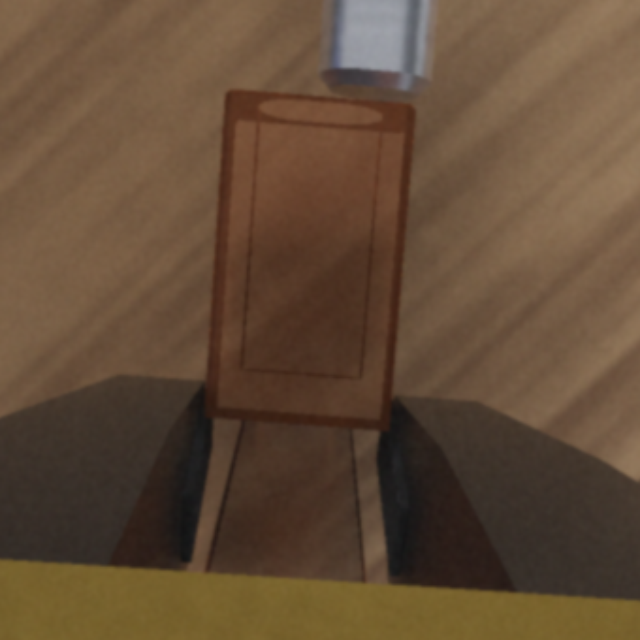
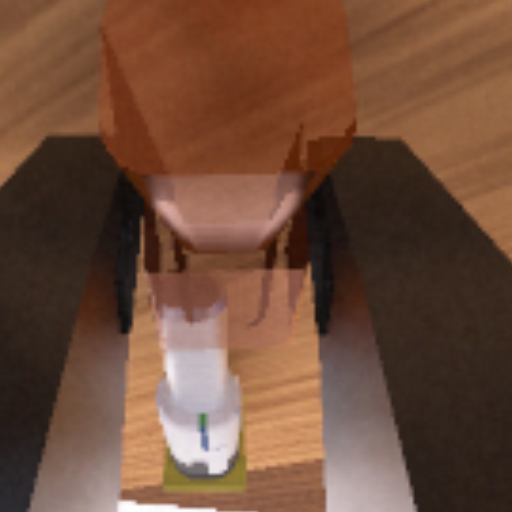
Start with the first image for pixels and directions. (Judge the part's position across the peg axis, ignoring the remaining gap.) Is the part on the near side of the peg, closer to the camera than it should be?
Yes
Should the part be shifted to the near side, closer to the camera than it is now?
No
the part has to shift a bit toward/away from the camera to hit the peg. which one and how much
away, 1.9 mm
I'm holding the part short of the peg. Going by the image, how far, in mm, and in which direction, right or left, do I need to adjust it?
4.0 mm, right
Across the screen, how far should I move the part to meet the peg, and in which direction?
4.0 mm to the right
